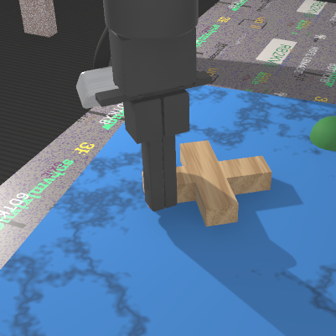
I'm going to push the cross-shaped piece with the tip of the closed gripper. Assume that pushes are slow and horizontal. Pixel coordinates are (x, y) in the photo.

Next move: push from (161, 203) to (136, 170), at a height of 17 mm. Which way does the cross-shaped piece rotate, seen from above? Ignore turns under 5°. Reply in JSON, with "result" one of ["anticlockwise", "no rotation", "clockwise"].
{"result": "clockwise"}
